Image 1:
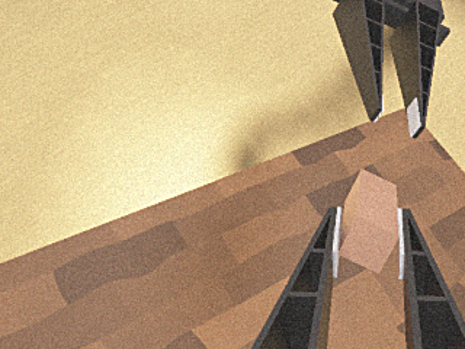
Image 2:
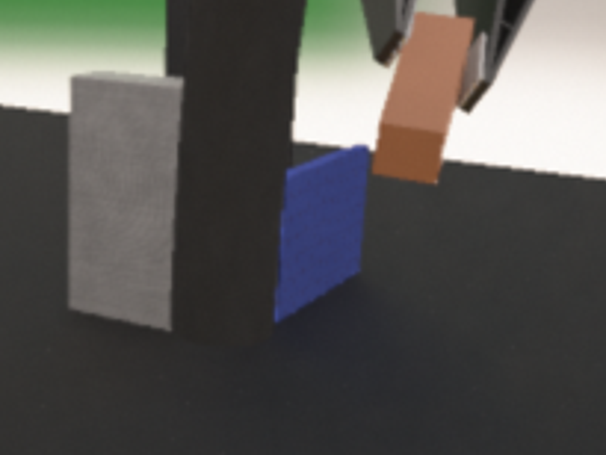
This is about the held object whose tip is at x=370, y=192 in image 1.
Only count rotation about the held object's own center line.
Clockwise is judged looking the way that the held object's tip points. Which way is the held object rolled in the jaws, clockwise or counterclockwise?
clockwise
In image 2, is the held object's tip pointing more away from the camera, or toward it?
toward
